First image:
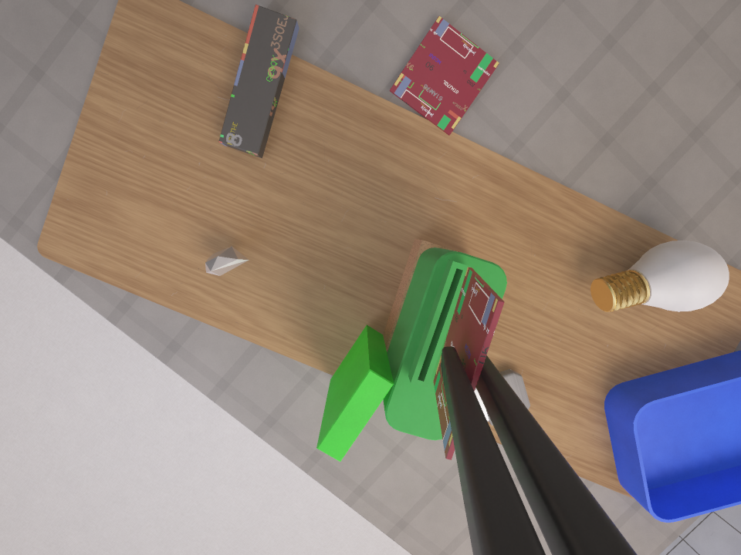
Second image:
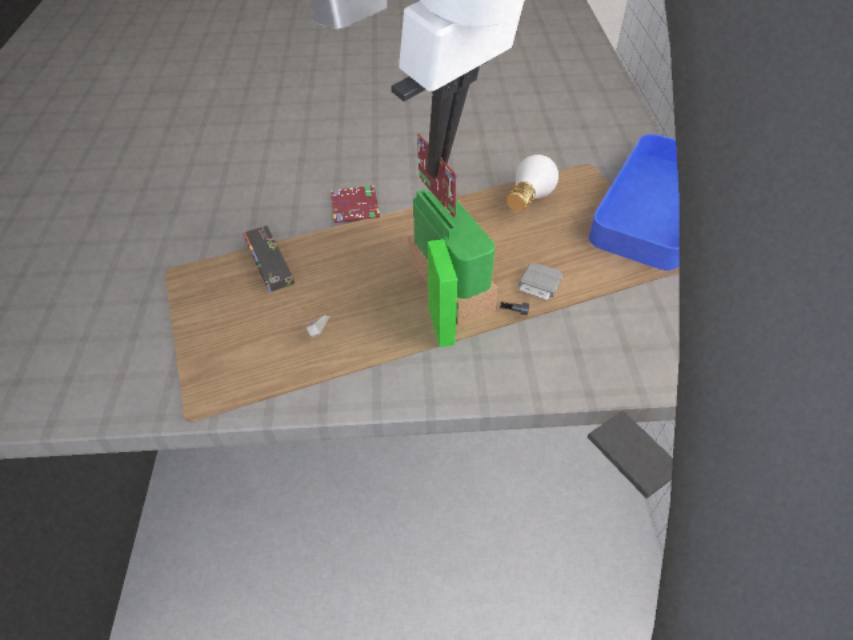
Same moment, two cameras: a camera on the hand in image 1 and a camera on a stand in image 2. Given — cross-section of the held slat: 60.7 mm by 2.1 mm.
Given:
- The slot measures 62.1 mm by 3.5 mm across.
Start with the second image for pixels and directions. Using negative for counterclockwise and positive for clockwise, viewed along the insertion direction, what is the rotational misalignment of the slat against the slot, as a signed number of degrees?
-5°

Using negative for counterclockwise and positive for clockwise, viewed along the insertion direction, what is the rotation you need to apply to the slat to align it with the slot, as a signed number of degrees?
+5°

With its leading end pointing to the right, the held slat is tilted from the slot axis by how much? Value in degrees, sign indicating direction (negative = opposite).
1

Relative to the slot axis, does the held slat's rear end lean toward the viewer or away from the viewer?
toward

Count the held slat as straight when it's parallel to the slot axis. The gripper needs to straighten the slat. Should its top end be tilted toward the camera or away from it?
away

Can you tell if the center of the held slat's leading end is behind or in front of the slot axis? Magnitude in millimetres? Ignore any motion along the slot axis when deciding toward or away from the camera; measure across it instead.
behind, 4.1 mm

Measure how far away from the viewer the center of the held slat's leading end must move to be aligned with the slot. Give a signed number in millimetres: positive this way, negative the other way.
-4.1

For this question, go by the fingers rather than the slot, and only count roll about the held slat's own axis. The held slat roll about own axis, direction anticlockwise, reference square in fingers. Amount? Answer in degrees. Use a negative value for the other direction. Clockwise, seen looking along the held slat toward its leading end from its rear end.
-13
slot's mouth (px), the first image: [439, 326]
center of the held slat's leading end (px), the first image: [451, 326]
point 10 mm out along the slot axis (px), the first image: [444, 331]
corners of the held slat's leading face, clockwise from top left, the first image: [467, 267], [471, 268], [437, 380], [433, 379]
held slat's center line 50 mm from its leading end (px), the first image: [470, 378]
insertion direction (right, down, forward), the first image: [-0.03, -0.13, 0.99]
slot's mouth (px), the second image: [436, 209]
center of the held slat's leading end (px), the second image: [436, 197]
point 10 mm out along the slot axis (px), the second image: [436, 201]
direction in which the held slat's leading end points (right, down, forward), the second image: [0.03, 0.53, 0.85]
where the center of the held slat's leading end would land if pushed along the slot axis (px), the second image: [436, 206]
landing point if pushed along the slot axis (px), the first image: [445, 320]

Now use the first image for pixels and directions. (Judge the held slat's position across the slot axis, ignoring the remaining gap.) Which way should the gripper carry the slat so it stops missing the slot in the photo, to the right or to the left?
It should carry it to the left.

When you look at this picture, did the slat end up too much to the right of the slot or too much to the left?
right
